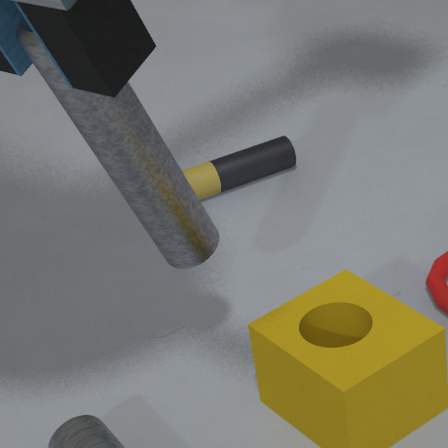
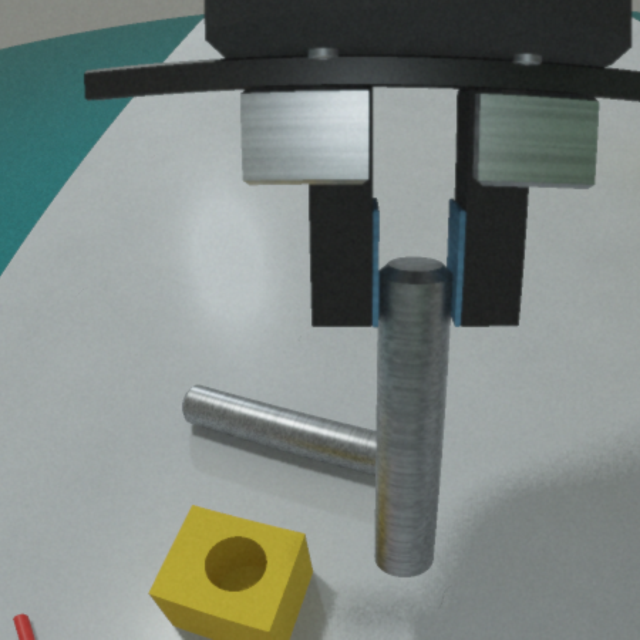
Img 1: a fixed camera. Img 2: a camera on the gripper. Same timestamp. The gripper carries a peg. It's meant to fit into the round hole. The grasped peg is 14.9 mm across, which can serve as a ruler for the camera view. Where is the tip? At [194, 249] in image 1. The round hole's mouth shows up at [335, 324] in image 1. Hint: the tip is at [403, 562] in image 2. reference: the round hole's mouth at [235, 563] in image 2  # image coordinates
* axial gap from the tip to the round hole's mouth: 5 mm
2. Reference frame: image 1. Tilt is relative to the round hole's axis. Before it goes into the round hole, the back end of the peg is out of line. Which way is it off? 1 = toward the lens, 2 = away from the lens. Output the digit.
1
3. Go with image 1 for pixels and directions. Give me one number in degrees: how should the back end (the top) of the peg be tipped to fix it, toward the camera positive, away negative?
-14°
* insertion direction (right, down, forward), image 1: [0.11, 0.80, 0.59]
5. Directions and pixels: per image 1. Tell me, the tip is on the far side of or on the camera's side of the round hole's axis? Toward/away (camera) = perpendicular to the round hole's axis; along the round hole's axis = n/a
far side
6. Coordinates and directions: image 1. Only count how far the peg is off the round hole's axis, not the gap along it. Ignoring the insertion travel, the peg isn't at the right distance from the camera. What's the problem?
It's too far from the camera.
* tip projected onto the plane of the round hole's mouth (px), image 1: [198, 267]
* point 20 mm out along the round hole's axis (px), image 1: [327, 253]
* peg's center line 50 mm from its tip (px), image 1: [105, 109]
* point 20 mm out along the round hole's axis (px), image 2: [219, 526]
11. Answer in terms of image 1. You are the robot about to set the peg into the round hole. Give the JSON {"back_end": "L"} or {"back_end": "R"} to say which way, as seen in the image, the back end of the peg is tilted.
{"back_end": "L"}
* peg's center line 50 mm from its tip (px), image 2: [411, 389]
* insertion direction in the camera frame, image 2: [0.03, 0.78, 0.62]
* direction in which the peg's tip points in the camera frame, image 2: [0.00, 0.95, 0.32]
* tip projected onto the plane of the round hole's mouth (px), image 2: [403, 572]
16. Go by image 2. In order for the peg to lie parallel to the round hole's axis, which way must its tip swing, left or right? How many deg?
right, 6 degrees
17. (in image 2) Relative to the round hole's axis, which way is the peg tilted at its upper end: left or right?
right
